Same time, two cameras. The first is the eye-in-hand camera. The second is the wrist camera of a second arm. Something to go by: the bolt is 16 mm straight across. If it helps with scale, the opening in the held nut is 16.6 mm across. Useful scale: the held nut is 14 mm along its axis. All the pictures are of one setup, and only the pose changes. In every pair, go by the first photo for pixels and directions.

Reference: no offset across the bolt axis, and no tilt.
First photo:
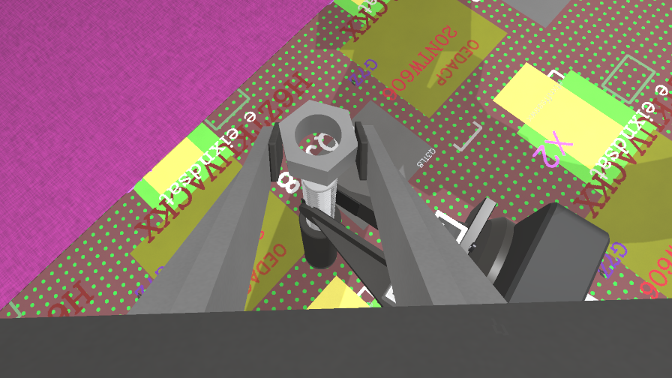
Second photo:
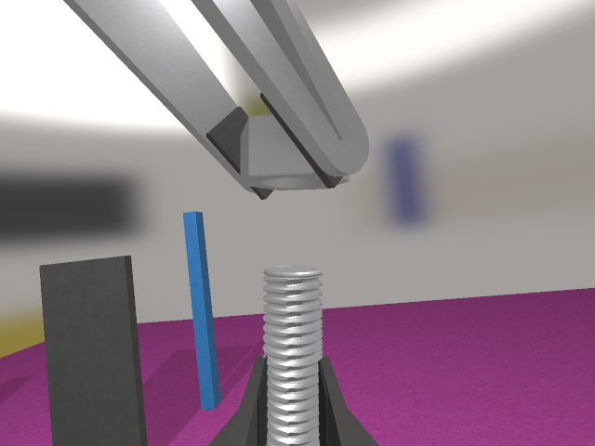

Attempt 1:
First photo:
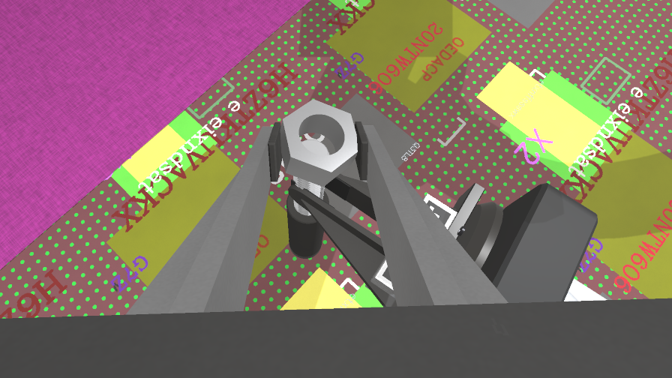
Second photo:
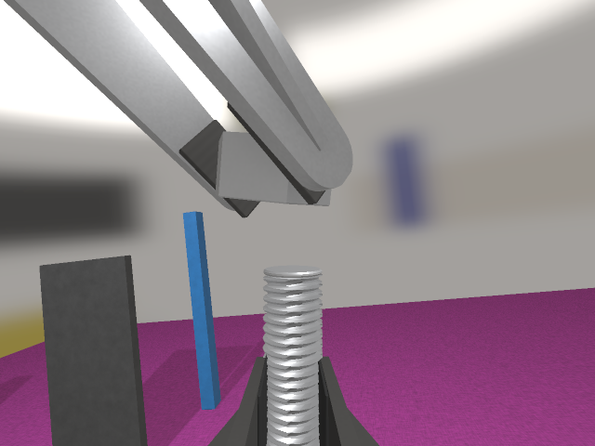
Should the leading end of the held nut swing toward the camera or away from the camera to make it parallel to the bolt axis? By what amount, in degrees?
away, 1.0 degrees

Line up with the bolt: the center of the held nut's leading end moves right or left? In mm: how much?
left, 1 mm

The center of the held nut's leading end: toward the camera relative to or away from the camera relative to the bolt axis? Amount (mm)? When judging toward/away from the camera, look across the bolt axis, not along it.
toward, 7 mm

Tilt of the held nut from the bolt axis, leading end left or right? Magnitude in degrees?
left, 8.9 degrees
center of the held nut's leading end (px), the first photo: [314, 151]
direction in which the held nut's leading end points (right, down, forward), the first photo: [-0.24, 0.38, 0.89]
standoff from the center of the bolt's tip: 17 mm

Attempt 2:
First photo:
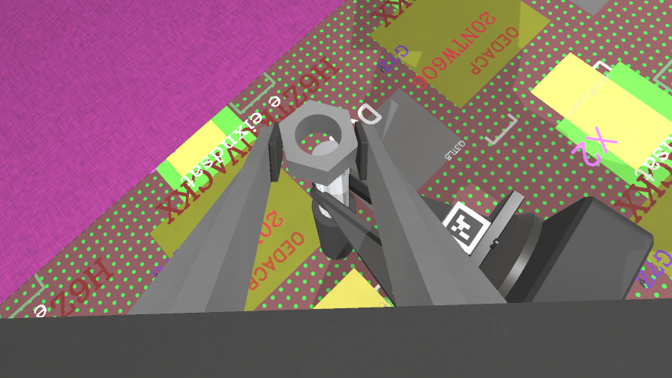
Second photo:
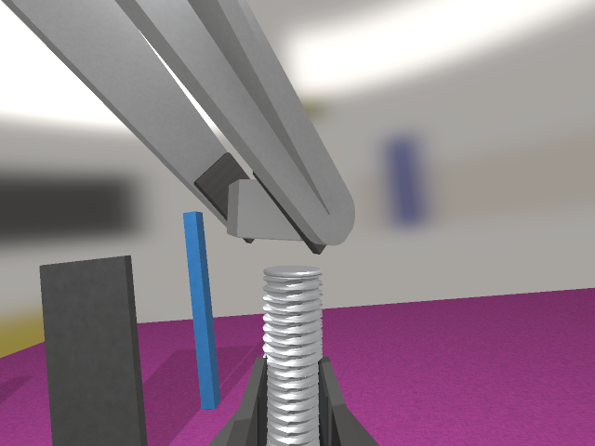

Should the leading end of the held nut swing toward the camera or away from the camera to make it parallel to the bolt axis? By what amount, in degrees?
away, 0.5 degrees

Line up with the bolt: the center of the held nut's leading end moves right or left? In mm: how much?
right, 4 mm

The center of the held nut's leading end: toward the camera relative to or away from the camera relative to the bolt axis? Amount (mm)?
toward, 1 mm

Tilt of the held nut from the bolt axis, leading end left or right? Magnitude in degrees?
left, 3.0 degrees
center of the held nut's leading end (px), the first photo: [318, 151]
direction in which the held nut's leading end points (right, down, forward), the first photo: [-0.03, 0.38, 0.93]
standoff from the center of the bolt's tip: 8 mm

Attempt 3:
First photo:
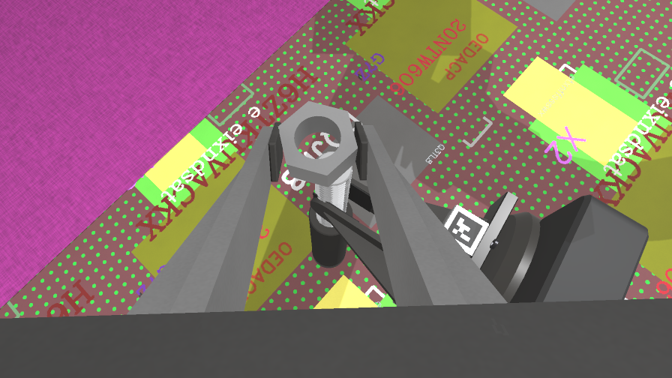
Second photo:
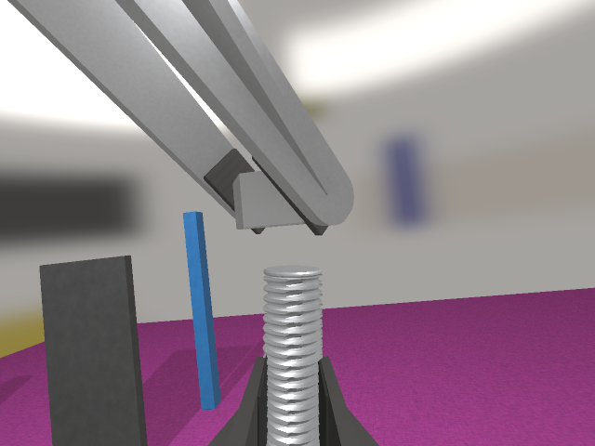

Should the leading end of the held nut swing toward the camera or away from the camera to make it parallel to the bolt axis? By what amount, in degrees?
toward, 4.4 degrees

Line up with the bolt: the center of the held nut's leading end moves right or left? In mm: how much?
right, 6 mm

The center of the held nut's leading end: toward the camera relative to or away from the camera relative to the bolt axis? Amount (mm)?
away, 1 mm

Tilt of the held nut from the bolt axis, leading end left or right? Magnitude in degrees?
right, 2.2 degrees
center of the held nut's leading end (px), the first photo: [319, 151]
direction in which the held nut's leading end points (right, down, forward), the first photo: [0.01, 0.30, 0.95]
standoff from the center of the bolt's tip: 11 mm
